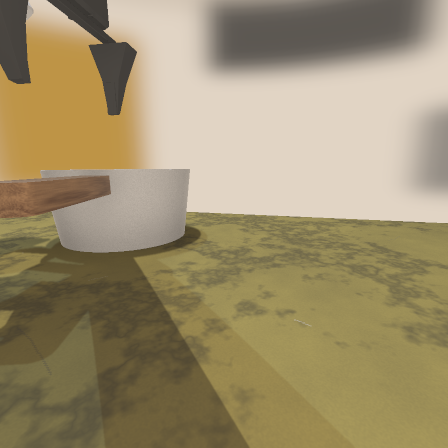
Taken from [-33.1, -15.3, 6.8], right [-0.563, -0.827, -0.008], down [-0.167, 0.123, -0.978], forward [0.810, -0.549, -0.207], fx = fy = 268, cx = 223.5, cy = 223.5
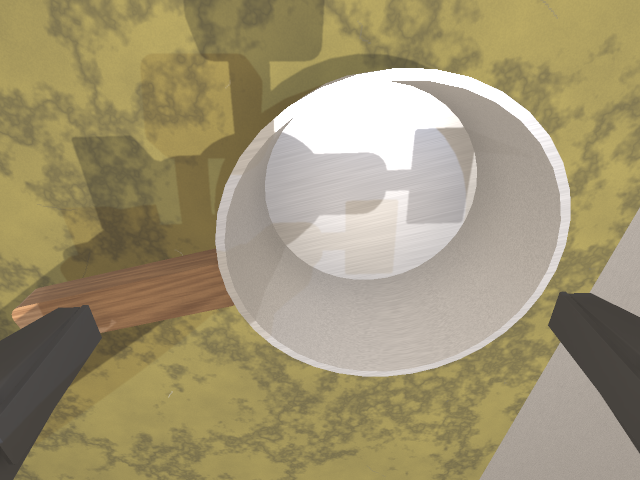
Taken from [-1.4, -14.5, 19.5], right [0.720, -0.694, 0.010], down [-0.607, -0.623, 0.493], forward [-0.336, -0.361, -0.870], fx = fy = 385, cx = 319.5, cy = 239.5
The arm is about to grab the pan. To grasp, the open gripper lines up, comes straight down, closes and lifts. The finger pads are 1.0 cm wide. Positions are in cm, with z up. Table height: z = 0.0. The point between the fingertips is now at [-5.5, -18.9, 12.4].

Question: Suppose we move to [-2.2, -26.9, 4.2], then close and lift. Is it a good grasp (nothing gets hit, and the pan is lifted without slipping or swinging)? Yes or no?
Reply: No

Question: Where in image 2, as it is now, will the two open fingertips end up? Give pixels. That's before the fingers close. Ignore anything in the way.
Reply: [373, 258] and [605, 251]
